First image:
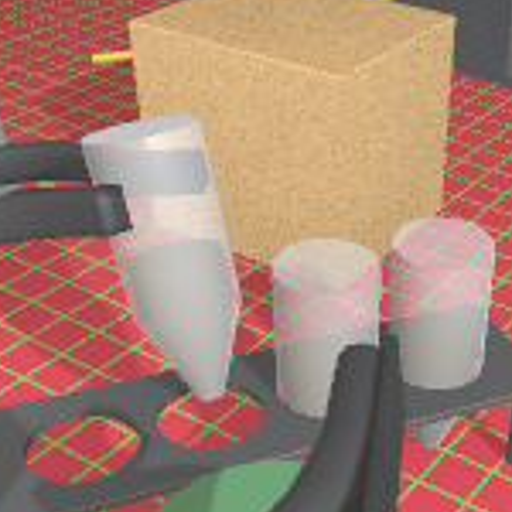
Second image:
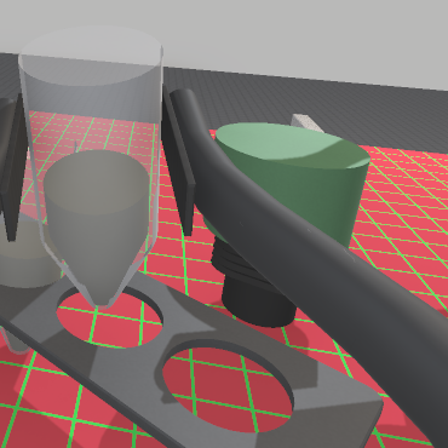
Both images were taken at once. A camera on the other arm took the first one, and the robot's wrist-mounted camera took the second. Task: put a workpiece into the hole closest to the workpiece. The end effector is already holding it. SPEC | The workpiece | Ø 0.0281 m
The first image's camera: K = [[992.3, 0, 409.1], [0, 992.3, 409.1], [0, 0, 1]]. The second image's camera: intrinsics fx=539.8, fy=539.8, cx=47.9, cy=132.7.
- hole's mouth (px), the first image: (210, 413)
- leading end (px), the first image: (211, 394)
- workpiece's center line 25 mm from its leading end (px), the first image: (188, 308)
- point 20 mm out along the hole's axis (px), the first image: (204, 353)
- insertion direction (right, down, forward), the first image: [-0.05, 0.77, 0.63]
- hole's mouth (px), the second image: (109, 311)
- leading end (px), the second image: (101, 298)
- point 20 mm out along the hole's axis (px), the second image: (115, 245)
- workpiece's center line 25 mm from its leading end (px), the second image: (98, 228)
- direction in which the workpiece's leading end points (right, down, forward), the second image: [0.08, 0.84, 0.54]
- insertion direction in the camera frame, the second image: [-0.05, 0.95, 0.30]
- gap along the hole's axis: 4 mm
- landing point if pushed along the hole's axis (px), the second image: (100, 313)
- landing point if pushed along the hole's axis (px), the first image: (212, 407)

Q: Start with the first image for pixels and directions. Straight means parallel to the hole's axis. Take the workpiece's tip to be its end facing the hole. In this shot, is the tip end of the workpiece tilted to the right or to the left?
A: It's tilted to the right.

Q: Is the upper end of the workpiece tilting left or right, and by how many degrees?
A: Left, 8 degrees

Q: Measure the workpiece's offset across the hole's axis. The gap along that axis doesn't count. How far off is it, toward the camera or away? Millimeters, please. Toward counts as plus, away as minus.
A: -3 mm

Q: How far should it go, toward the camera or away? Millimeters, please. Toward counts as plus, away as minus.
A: +3 mm

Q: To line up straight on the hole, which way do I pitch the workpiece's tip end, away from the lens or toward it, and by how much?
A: Away from the lens, 15°

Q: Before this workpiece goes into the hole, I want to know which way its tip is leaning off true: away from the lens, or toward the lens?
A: Toward the lens

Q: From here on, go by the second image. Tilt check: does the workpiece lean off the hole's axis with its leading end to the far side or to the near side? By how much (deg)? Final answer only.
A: 16° to the far side

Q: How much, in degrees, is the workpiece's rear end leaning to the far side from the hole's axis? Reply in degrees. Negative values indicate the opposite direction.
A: -16
